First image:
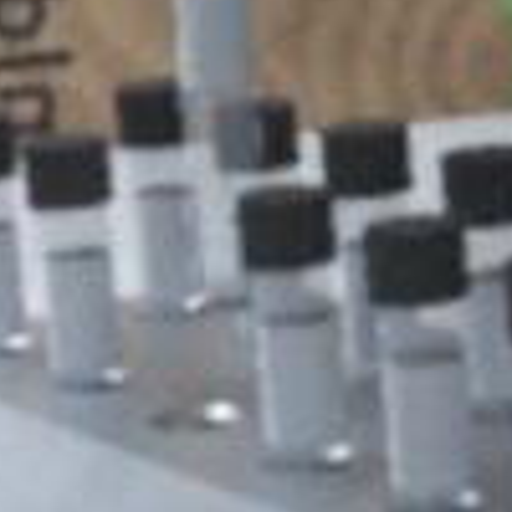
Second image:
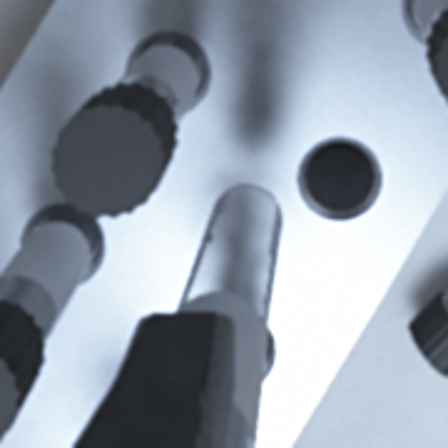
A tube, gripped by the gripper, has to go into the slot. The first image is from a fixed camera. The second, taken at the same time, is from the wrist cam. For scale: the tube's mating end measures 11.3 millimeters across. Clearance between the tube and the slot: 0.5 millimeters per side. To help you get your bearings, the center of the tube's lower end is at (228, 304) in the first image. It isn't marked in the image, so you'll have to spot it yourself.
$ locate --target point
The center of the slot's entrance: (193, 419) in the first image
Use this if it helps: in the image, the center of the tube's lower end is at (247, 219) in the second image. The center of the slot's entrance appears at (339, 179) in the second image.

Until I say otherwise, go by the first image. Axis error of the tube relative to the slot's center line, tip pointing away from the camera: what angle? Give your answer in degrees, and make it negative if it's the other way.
1
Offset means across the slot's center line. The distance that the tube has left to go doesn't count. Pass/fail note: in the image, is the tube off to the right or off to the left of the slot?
Off to the right
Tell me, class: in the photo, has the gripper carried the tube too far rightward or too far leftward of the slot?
It has carried it too far rightward.
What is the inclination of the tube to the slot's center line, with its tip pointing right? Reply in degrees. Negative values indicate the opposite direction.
-3
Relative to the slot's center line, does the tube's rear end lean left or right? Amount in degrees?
right, 3 deg
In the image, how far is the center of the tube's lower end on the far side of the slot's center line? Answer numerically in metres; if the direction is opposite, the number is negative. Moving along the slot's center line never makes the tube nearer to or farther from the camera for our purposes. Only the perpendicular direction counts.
0.0127
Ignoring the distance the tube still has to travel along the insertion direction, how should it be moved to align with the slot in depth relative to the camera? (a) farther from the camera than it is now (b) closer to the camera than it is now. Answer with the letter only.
b
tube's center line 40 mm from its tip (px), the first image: (217, 50)
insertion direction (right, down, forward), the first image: [0.09, 0.98, 0.19]
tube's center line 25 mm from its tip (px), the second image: (227, 299)
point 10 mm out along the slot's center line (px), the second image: (341, 204)
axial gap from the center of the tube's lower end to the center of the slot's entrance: 0.0145 m
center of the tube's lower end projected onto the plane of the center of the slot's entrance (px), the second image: (255, 181)
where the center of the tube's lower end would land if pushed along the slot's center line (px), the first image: (237, 394)
